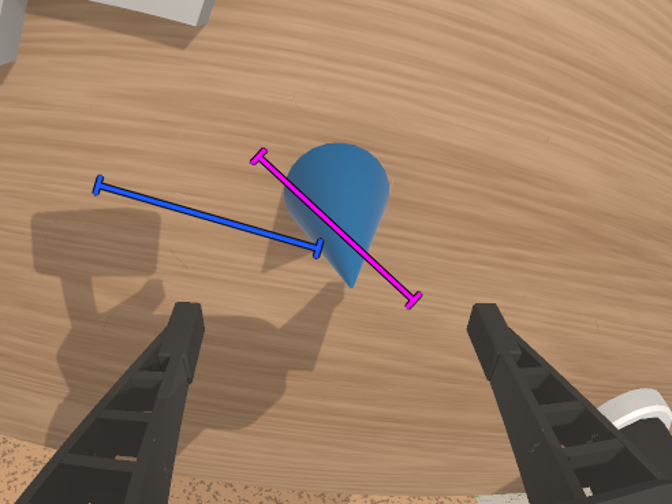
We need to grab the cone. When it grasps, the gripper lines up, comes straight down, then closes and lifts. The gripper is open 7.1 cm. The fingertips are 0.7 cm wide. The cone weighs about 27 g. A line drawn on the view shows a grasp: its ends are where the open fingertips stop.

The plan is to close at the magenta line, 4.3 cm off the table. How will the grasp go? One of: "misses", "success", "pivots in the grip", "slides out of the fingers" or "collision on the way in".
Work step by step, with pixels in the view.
Open fingertips: [258, 156] and [413, 300]
Way in: clear.
The fingers overlap it by 2.1 cm from their tips.
Width at the pads: 1.3 cm
Once gripped, the pads press on it about 20° from head-on.
Weight: about 27 g
Center of mass: [339, 211], 0.3 cm horizontally from the middle of where it's gripped
The pads can hold that.
Answer: success
